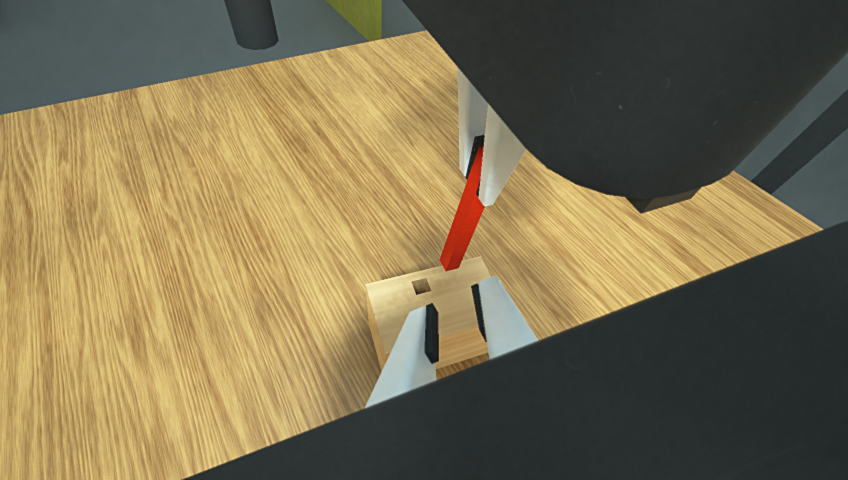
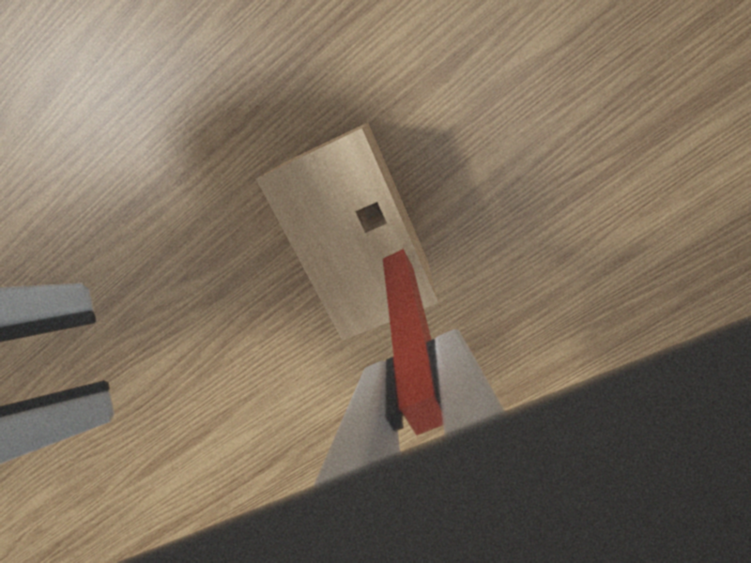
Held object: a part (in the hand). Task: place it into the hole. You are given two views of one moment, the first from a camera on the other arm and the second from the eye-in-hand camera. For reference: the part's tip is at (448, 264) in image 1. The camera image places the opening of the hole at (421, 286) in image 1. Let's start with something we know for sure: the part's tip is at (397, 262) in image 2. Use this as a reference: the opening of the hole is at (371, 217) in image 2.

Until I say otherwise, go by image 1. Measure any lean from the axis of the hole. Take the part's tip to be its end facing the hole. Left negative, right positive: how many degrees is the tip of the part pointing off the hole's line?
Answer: -5°
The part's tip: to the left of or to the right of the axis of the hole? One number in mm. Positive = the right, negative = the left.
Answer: 12.6
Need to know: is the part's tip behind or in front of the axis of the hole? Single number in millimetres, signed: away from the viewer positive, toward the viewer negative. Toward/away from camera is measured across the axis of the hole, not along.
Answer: 10.8
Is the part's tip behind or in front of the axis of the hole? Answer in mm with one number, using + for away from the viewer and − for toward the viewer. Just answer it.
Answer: 10.8
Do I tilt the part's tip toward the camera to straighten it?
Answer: No.
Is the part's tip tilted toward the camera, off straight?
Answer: Yes.
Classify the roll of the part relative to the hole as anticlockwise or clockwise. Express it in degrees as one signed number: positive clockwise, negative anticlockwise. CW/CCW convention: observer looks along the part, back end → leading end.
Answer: -3
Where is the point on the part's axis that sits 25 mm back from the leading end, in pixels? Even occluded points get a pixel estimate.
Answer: (460, 234)
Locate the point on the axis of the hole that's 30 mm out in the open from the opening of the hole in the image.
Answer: (426, 254)
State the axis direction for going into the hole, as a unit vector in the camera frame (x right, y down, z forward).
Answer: [-0.08, 0.61, 0.79]
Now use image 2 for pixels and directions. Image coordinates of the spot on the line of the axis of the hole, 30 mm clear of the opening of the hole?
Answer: (367, 240)
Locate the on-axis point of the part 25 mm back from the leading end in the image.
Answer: (404, 296)
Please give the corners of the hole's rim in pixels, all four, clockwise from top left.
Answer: (354, 211), (377, 201), (387, 223), (365, 233)
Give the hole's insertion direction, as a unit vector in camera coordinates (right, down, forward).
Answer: [0.03, -0.36, 0.93]
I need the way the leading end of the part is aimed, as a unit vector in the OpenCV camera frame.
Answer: [-0.03, -0.44, 0.90]
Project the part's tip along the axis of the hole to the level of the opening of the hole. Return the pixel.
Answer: (397, 253)
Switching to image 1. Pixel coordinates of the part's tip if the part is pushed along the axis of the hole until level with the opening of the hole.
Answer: (446, 274)
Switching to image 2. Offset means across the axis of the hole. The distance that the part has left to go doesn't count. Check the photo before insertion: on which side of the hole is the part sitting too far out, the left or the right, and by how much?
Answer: The right, 9.9 mm
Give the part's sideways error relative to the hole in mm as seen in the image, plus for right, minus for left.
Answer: +9.9 mm
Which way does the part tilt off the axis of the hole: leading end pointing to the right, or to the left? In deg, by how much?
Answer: 3 degrees left
